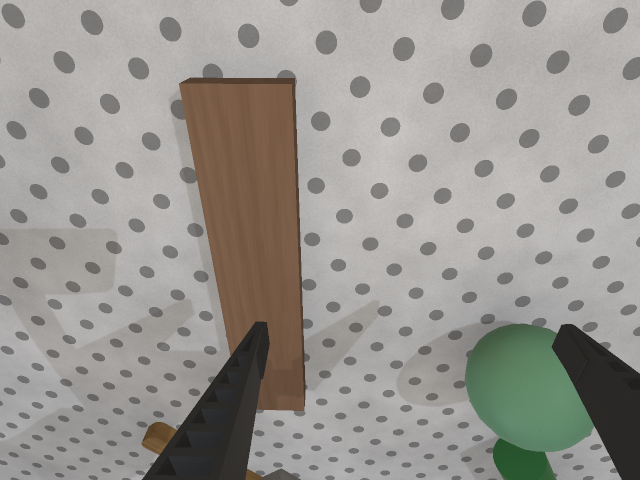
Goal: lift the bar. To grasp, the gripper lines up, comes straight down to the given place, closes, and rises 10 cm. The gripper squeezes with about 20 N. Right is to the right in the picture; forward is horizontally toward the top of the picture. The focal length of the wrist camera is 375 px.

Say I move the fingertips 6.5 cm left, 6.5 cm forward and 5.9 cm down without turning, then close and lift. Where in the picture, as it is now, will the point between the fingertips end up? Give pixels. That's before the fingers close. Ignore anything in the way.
(233, 91)

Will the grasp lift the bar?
Yes

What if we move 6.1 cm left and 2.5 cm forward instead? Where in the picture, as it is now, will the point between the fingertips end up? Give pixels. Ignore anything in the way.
(216, 269)

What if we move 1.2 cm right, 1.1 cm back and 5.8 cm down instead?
(412, 261)

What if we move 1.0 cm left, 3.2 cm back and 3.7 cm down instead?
(365, 323)

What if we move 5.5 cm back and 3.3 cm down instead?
(383, 363)

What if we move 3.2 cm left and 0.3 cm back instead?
(314, 338)

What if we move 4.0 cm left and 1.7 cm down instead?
(296, 297)

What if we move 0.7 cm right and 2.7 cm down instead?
(416, 283)

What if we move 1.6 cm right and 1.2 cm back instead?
(451, 360)
